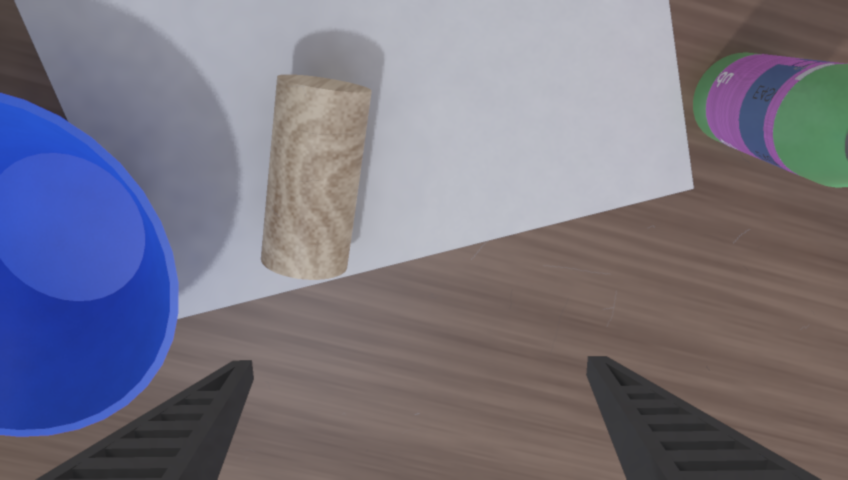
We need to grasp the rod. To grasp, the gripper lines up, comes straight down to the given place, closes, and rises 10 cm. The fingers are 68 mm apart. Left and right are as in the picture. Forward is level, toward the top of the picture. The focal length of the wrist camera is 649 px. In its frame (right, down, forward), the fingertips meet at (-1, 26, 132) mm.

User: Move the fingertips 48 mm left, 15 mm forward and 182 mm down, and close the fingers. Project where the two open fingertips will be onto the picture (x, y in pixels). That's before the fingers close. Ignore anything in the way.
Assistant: (240, 137) and (387, 136)

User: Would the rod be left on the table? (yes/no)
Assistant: no

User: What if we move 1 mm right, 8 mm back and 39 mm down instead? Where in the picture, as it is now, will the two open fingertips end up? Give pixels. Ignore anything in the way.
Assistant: (295, 319) and (552, 316)

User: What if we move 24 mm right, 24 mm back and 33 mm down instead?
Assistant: (381, 383) and (638, 379)
